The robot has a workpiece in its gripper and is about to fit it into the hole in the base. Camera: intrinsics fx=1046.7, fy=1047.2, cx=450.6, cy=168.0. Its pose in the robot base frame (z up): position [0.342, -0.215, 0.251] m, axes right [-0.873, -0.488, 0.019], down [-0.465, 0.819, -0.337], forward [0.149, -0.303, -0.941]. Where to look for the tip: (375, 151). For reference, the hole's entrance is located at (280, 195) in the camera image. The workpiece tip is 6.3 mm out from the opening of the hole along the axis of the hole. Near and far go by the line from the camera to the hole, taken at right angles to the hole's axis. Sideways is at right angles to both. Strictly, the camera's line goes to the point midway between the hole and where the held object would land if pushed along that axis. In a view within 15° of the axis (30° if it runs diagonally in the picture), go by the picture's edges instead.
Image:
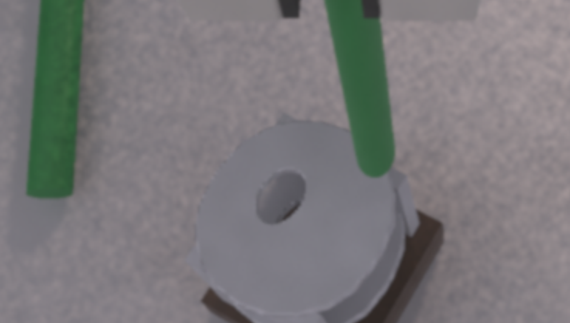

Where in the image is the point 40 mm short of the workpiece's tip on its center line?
(355, 23)
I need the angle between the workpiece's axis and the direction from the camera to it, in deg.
24°
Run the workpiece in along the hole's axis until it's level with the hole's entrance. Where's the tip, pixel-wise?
(380, 166)
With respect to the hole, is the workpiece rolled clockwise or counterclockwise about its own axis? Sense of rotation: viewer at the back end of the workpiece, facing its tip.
Counterclockwise
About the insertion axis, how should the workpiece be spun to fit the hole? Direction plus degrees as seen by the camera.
CW 29°
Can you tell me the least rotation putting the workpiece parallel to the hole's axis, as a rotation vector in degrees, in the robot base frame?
[-2, 3, 0]
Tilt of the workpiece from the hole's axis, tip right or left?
Left
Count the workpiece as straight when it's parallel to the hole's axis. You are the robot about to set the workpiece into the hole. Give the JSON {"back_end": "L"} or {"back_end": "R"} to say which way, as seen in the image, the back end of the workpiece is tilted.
{"back_end": "R"}
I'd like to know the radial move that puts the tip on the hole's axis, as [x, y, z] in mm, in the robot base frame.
[11.8, 12.2, -1.0]
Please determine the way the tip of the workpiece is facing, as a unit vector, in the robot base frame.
[-0.04, 0.04, -1.00]
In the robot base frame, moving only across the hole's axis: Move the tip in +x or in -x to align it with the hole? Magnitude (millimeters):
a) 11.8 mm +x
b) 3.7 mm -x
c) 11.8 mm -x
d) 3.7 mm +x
a
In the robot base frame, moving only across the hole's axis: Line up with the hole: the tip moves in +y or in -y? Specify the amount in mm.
+y, 12.2 mm
